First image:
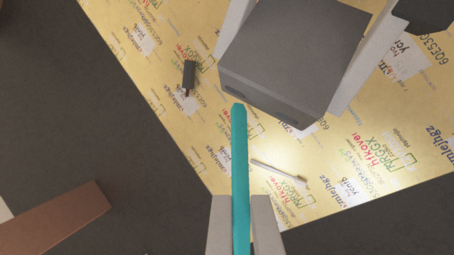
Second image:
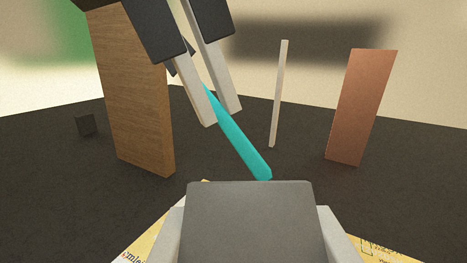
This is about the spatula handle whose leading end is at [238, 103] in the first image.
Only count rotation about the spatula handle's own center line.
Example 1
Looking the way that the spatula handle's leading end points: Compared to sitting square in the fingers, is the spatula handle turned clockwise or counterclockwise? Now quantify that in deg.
30° clockwise
